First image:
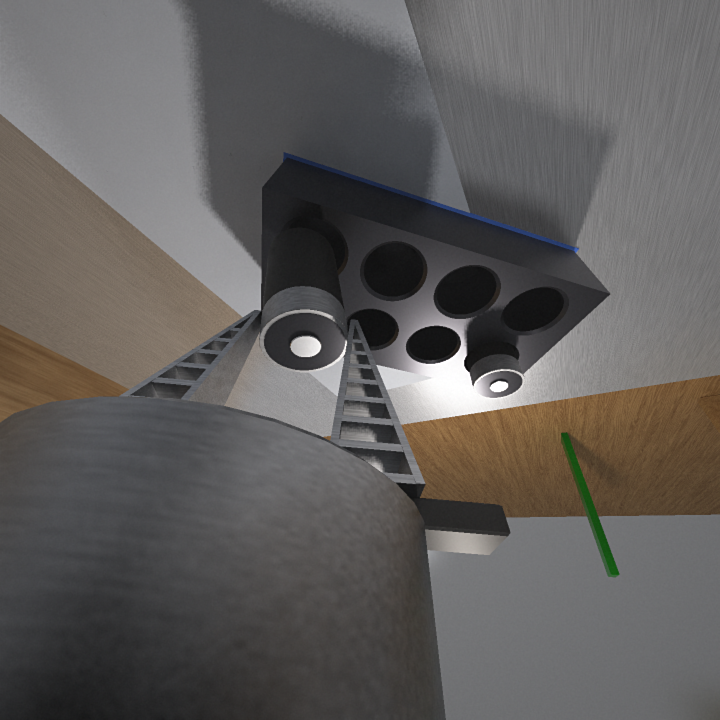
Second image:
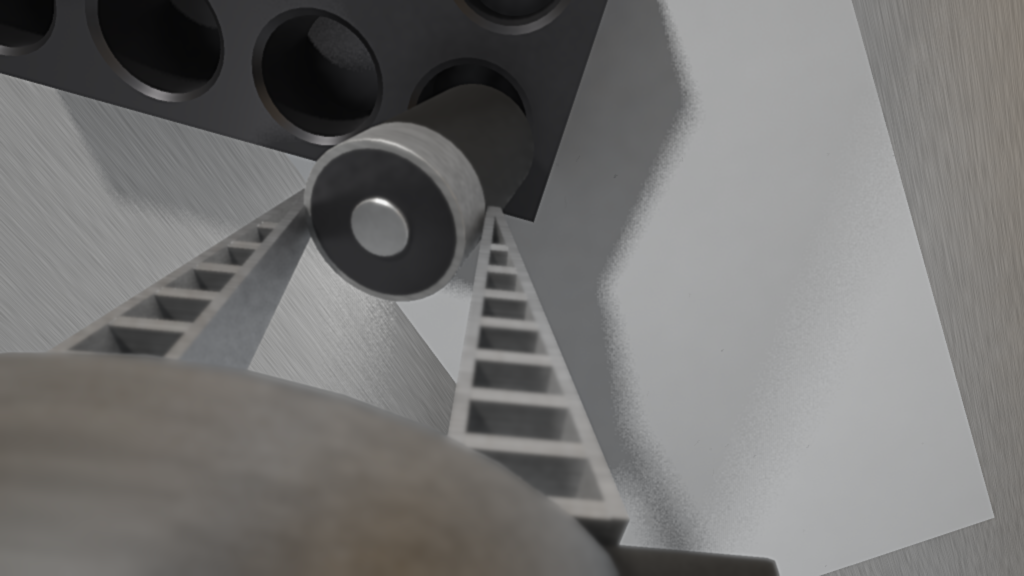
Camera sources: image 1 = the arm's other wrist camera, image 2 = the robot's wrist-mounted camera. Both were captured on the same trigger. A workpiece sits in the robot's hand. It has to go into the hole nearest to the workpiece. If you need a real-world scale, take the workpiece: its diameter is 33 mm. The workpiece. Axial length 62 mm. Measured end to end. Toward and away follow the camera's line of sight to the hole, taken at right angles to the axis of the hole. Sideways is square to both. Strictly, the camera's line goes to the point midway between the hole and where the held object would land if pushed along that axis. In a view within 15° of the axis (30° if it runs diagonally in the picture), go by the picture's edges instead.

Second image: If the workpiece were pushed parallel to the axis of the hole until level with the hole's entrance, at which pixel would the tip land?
(480,133)

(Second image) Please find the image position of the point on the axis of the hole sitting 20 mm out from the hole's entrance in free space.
(462,143)

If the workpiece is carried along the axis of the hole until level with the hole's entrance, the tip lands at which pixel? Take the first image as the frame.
(307,247)

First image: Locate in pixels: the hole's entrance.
(313,251)

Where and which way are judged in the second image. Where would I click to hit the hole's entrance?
(469,125)

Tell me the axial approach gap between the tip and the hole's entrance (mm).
13.2

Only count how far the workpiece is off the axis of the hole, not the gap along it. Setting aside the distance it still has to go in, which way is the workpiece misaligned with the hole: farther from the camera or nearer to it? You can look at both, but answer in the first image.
Nearer

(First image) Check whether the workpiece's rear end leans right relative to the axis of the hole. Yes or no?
yes

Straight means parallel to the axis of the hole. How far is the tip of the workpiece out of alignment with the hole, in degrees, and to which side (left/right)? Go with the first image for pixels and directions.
11 degrees, left

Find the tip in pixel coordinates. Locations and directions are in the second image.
(477,145)

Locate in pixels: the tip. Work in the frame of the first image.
(302,259)

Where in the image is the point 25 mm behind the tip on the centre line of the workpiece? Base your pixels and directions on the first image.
(303,288)

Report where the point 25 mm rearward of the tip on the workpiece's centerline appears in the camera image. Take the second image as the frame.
(446,171)

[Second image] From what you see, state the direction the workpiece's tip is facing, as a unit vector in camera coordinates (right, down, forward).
[0.24, -0.47, 0.85]

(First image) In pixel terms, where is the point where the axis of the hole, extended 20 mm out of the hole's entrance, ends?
(306,271)

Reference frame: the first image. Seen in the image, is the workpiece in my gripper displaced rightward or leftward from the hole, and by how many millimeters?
Leftward, 3.9 mm

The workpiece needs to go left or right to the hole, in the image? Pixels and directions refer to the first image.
Right

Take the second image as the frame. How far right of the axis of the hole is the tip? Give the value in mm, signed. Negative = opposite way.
3.8

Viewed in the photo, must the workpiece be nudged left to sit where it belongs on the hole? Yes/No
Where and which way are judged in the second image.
Yes
